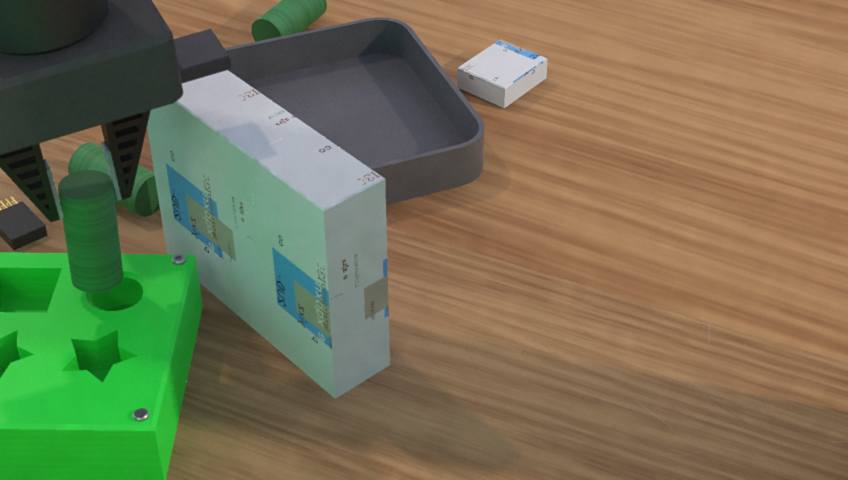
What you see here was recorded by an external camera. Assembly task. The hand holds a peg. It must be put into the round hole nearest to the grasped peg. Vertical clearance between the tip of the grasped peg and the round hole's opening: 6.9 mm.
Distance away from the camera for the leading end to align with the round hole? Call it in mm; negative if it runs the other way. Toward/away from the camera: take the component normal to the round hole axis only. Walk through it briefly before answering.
Leading end at [97, 277], round hole at [116, 290]
Gap along the axis ≈ 6.9 mm
Pushed straight in, it lands at [100, 290]
Its miss has a component of 3.2 px away from the camera
Scale that way ≈ 1.67 px/mm
Offset = 3.2 / 1.67 = 1.9 mm
So: -1.9
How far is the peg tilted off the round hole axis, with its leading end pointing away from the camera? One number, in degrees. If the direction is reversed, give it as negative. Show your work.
Leading end at [97, 277]
30 mm back along its center line: [89, 212]
If it were straight, that would be at [85, 215]
The difference has a component of 2.3 px away from the camera
At about 1.63 px/mm, that's 2.3 / 1.63 = 1.4 mm
Its upper end leans asin(1.4 / 30) = 3° that way, so its leading end points towards the camera
So: -3
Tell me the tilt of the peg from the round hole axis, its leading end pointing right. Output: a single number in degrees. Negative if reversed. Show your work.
Leading end at [97, 277]
30 mm back along its center line: [89, 212]
If it were straight, that would be at [85, 215]
The difference has a component of 4.4 px right
At about 2.78 px/mm, that's 4.4 / 2.78 = 1.6 mm
Its upper end leans asin(1.6 / 30) = 3° that way, so its leading end points left
So: -3
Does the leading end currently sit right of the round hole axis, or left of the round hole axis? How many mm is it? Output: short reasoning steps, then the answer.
Leading end at [97, 277], round hole at [116, 290]
Gap along the axis ≈ 6.9 mm
Pushed straight in, it lands at [100, 290]
Its miss has a component of 16.0 px left
Scale that way ≈ 2.66 px/mm
Offset = 16.0 / 2.66 = 6.0 mm
So: 6.0 mm left
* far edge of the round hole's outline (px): [113, 274]
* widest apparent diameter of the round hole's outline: 53 px
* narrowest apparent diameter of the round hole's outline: 33 px
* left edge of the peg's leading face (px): [71, 281]
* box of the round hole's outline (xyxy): [90, 274, 142, 308]
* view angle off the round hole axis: 50°
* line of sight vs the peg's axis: 53°
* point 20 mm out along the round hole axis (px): [109, 251]
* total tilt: 4°
